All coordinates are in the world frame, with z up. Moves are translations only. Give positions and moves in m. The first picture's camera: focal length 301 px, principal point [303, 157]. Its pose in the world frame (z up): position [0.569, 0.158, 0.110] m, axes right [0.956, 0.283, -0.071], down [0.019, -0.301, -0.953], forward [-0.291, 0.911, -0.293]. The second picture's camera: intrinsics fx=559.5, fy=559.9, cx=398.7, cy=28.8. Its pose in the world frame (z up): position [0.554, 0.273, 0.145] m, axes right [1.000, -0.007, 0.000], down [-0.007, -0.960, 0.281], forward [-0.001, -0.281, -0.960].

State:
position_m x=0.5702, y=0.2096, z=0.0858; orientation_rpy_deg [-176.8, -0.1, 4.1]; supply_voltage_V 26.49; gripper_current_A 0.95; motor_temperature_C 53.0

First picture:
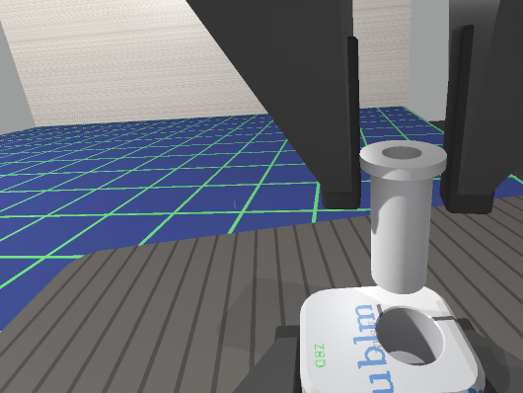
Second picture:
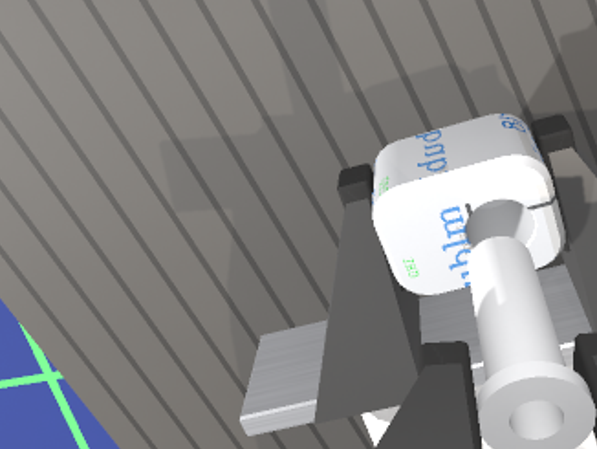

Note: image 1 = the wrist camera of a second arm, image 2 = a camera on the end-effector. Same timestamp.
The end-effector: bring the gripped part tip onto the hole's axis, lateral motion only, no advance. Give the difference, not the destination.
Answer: x=0.0026, y=-0.0031, z=-0.0003
